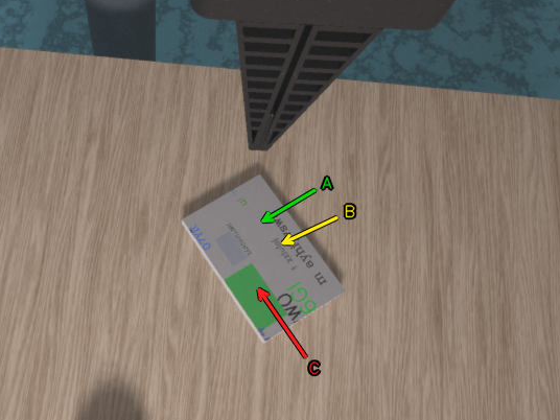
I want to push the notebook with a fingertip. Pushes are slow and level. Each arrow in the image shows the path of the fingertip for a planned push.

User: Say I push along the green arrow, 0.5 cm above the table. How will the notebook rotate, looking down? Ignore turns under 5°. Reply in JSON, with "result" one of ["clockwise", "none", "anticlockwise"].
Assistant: {"result": "anticlockwise"}
